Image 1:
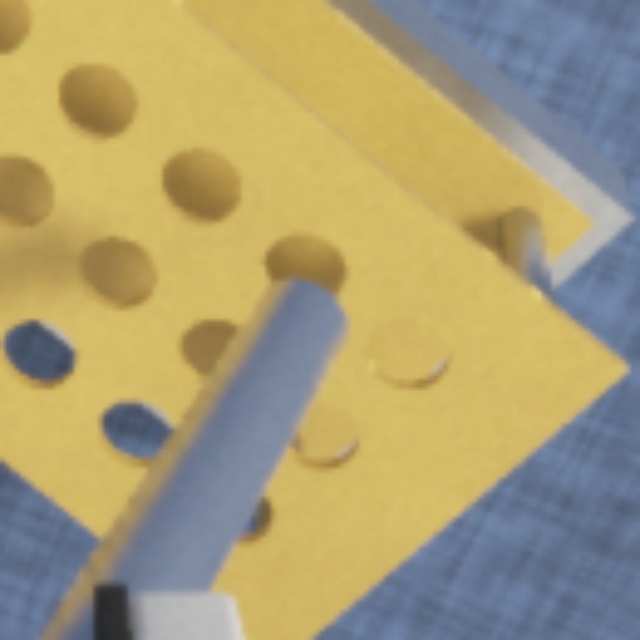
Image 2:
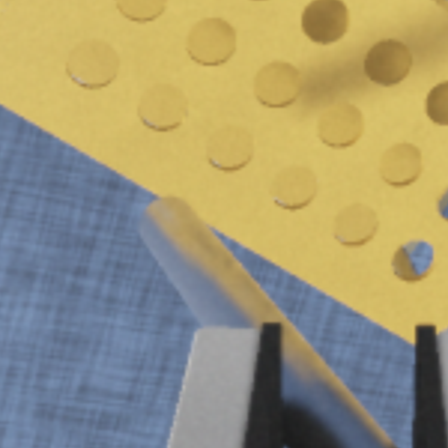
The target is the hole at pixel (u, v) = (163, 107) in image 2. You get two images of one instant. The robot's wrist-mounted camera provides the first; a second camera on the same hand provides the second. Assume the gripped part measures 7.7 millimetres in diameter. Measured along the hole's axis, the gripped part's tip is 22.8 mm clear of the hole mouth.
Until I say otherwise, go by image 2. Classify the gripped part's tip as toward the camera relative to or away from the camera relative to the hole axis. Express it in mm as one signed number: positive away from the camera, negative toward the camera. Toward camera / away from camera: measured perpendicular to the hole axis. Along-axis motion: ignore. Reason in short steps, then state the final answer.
Image 2: tip at [165, 221], hole at [163, 107]
Image 1: tip at [304, 317], hole at [304, 270]
Let g be the gap along the axis, d the offset away from image 2's camera, and s the offset to the right in image 2
s ≈ -0.8 mm
In image 2 it looks 15.5 mm out along the axis: 0.36 g + 0.93 d + 0.01 s = 15.5
In image 1 it looks 3.8 mm out along the axis: 0.47 g - 0.88 d + 0.05 s = 3.8
Solving: g = 22.8 mm, d = 7.8 mm
Final answer: +7.8
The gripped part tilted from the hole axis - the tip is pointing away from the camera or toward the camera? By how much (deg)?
Away, 3 degrees
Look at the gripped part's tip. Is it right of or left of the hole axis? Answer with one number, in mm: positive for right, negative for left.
-0.8
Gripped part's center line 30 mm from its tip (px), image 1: [168, 544]
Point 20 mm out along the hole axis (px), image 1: [292, 382]
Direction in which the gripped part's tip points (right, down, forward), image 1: [0.45, -0.36, 0.82]
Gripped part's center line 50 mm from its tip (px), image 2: [313, 413]
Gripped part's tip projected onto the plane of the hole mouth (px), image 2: [161, 155]
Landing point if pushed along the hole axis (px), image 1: [316, 196]
